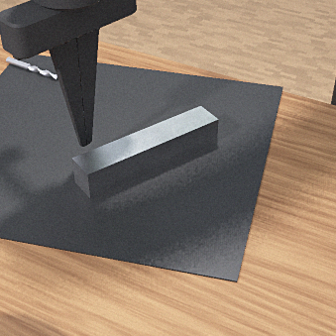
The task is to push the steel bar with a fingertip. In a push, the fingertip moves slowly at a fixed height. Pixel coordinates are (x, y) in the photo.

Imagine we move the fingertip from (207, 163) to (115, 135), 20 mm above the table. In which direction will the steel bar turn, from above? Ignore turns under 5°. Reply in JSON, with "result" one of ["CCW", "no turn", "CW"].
{"result": "CCW"}
